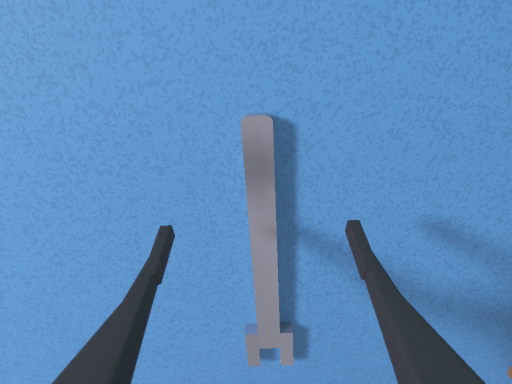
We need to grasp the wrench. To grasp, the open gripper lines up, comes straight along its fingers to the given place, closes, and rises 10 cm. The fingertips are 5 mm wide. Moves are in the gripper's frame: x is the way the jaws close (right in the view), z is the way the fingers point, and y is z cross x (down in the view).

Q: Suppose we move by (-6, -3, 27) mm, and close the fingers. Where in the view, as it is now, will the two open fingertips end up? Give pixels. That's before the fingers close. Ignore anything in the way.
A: (172, 188) and (322, 184)

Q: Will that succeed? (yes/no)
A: no

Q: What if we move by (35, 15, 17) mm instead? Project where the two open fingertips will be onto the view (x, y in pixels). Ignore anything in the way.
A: (250, 223) and (397, 219)

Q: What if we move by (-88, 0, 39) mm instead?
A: (39, 185) and (176, 180)

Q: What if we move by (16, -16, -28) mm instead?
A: (192, 257) and (420, 252)

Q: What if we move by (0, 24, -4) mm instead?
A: (182, 266) and (339, 262)
